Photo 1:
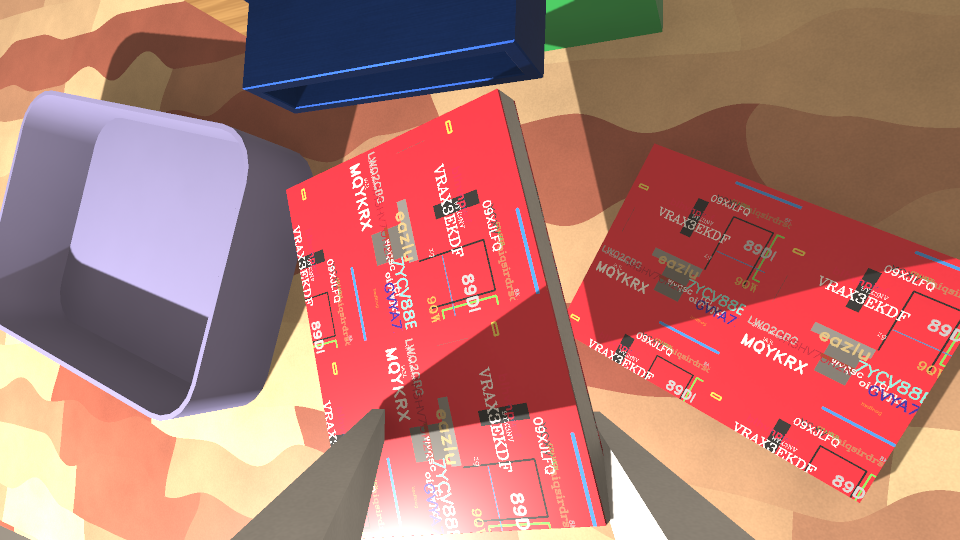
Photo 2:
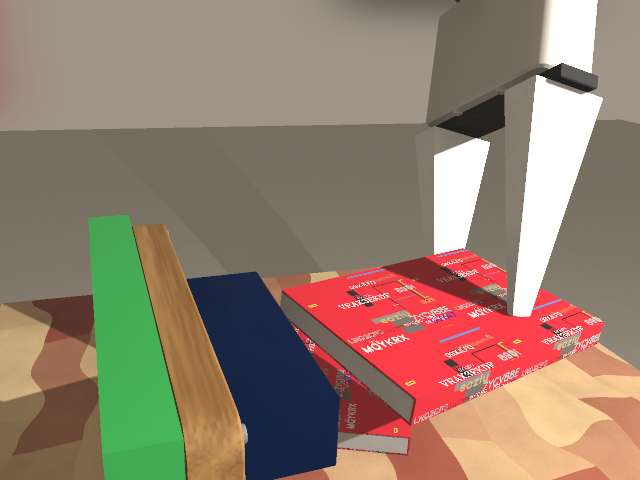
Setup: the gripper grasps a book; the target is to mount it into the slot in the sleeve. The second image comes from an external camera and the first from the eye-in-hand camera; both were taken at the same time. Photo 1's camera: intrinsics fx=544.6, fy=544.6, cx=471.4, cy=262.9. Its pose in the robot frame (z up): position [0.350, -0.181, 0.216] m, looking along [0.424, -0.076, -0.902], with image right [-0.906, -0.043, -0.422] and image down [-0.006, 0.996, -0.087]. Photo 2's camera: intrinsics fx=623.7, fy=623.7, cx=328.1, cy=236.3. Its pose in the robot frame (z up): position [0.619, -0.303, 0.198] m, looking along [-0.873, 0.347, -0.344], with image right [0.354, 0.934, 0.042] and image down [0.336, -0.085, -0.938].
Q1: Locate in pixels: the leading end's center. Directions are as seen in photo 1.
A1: (391,148)
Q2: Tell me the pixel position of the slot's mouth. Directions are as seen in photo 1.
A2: (384,84)
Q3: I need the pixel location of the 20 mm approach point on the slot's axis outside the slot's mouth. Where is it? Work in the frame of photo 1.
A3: (380,151)
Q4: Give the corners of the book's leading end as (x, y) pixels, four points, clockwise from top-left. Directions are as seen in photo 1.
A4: (286,189), (497,88), (514,100), (310,194)
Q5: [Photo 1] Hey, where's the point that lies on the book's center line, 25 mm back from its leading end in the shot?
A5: (407,229)
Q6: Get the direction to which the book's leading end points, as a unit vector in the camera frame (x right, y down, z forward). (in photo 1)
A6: [-0.22, -0.96, 0.16]
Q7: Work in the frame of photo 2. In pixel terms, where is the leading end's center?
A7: (338,350)
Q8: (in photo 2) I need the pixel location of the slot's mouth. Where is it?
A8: (290,352)
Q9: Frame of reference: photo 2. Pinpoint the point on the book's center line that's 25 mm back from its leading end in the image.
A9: (390,333)
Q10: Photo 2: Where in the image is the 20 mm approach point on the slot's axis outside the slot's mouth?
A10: (344,343)
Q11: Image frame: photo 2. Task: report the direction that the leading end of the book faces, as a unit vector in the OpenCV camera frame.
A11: [-0.80, 0.15, -0.58]
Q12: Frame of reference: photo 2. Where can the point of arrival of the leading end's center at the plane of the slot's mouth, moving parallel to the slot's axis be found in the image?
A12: (289,358)
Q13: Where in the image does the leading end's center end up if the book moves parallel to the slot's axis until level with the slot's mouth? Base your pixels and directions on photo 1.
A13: (394,87)
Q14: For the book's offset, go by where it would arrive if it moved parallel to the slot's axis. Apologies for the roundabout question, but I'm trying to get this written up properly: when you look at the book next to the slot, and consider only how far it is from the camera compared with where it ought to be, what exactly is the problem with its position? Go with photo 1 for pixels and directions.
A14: It's too far from the camera
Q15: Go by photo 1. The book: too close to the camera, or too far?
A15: Too far
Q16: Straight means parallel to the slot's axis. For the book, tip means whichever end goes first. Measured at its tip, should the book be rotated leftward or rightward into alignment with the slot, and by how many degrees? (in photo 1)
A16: Rightward, 14°
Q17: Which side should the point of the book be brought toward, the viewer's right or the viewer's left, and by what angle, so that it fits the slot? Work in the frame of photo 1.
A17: The viewer's right, 14°
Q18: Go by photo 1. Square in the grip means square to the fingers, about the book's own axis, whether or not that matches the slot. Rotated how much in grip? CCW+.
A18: +30°
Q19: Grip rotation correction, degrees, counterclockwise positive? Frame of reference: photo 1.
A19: -30°
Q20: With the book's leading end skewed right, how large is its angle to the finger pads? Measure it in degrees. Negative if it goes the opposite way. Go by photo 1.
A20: -13
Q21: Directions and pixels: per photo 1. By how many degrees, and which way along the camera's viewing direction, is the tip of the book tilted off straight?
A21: 8° away from the camera
